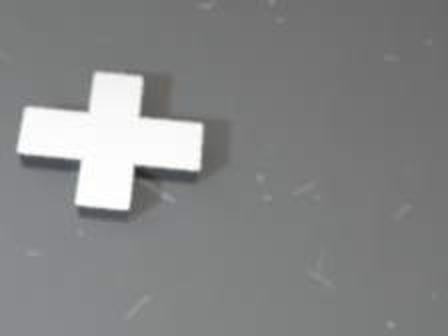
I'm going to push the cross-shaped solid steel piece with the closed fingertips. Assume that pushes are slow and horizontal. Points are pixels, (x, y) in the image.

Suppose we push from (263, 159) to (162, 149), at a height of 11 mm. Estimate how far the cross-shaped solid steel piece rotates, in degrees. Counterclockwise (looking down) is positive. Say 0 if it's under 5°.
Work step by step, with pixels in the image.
In the image, it goes mostly left.
The center of mass is at (111, 146).
The push's line passes through the center of mass.
Pushing left, through the center of mass, slides it with almost no turn.
Answer: 0
